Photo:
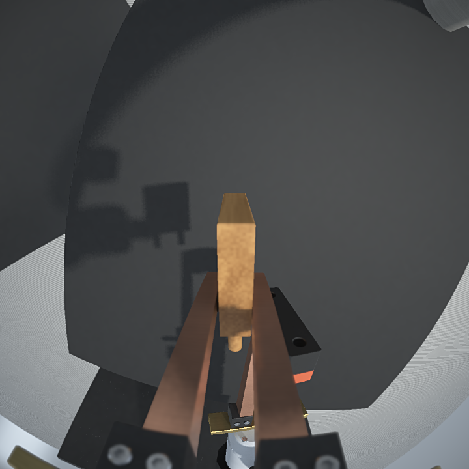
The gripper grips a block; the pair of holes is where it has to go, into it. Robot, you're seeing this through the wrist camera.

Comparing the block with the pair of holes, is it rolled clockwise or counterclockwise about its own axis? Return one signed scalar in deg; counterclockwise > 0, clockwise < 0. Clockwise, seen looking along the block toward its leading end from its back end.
-11

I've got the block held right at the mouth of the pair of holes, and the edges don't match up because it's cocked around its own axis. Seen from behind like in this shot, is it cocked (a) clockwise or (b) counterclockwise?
a

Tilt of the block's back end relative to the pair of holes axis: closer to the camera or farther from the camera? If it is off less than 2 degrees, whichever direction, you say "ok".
ok

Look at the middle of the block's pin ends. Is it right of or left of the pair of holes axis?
Left

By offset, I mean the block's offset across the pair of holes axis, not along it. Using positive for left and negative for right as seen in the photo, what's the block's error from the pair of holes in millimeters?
+27.2 mm

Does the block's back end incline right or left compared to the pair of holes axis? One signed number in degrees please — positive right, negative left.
-3

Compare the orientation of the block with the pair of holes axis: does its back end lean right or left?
Left

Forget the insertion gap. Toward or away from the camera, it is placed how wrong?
Too much toward the camera

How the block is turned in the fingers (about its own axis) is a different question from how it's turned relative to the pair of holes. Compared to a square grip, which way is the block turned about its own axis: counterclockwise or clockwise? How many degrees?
2 degrees counterclockwise

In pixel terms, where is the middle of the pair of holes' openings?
(283, 315)

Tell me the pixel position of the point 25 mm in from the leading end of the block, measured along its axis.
(234, 278)

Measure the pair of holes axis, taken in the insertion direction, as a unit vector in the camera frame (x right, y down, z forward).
[-0.06, 0.95, 0.30]

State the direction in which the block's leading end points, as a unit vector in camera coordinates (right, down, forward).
[0.00, 0.95, 0.32]

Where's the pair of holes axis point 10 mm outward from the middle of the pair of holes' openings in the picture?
(286, 301)

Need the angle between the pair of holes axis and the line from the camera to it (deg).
55

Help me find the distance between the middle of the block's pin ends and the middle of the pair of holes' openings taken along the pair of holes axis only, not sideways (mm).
2.3

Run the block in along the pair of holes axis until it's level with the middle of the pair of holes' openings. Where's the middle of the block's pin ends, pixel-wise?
(234, 320)

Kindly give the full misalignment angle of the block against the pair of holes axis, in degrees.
3
